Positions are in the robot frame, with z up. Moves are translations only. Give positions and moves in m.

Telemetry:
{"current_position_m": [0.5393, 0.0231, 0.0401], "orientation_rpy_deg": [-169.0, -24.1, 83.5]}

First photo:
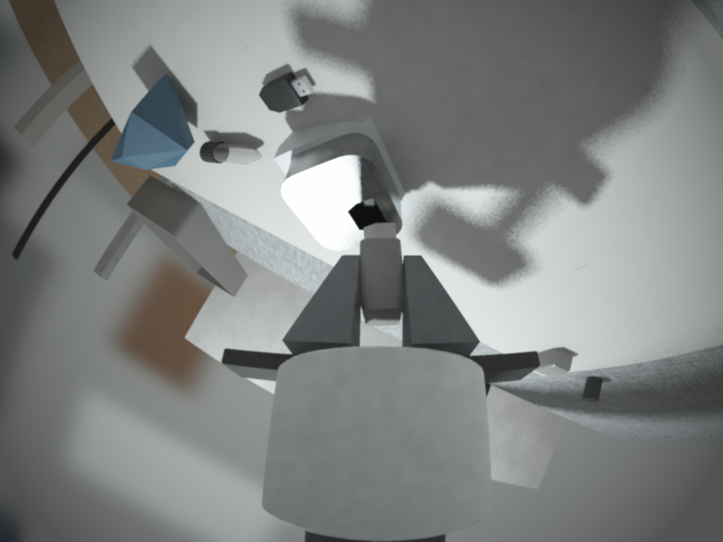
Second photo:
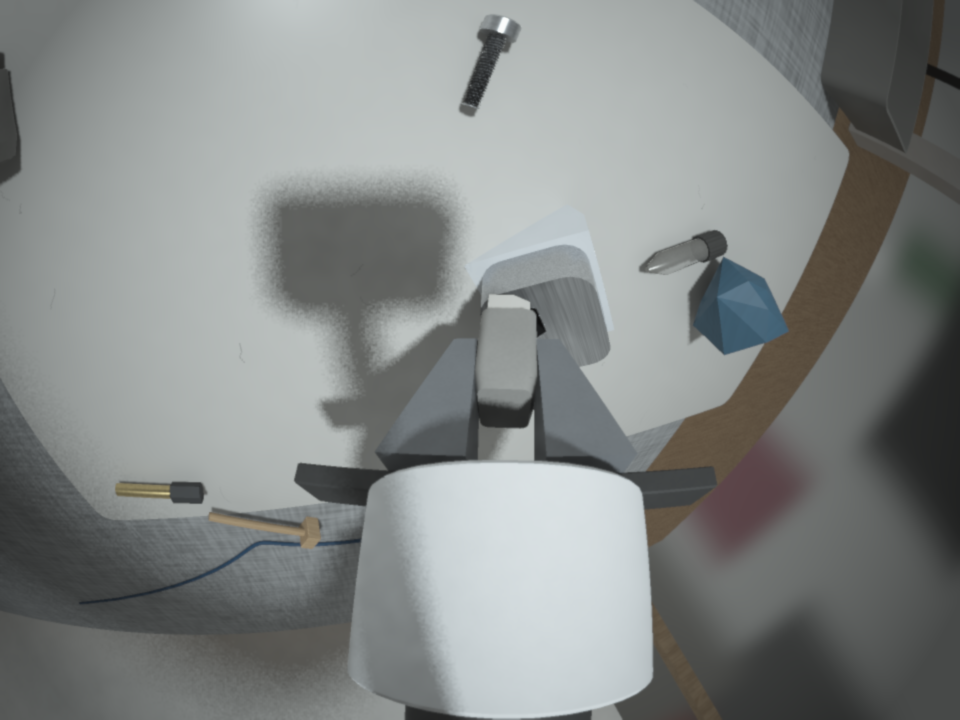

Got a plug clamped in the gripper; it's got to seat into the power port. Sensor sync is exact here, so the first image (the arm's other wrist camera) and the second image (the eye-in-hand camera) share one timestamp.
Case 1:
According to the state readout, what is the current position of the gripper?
[0.5393, 0.0231, 0.0401]
